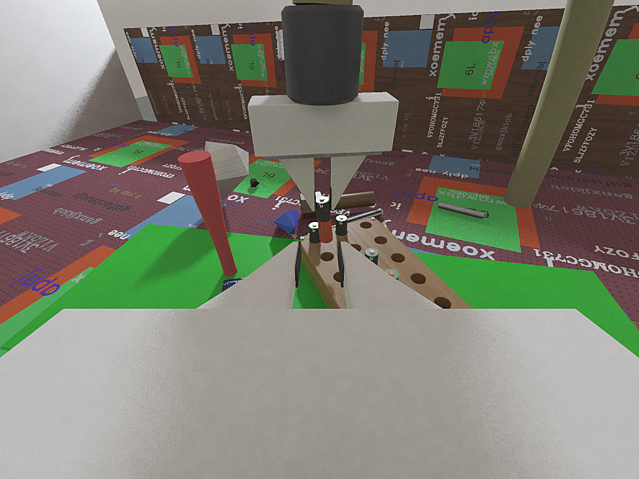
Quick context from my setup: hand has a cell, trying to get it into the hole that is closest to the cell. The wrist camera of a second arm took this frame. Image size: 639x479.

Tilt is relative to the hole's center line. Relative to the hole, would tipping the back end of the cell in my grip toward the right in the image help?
Yes

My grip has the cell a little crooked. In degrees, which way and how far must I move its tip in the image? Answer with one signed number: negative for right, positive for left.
4°
